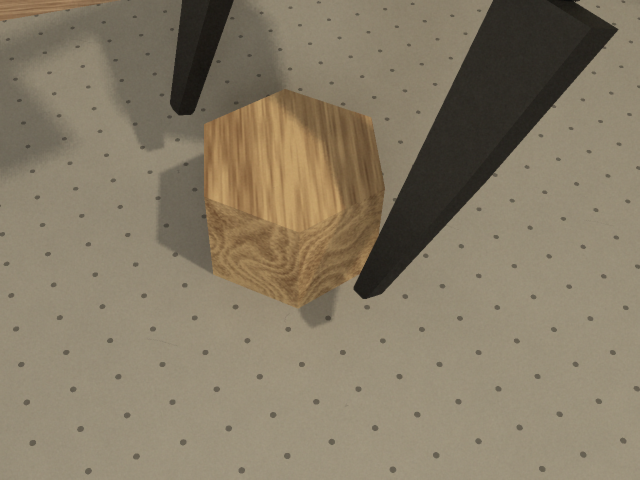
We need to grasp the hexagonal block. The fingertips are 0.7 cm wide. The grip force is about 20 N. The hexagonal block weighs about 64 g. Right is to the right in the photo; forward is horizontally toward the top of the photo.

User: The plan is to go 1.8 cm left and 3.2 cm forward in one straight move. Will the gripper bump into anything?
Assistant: Yes.
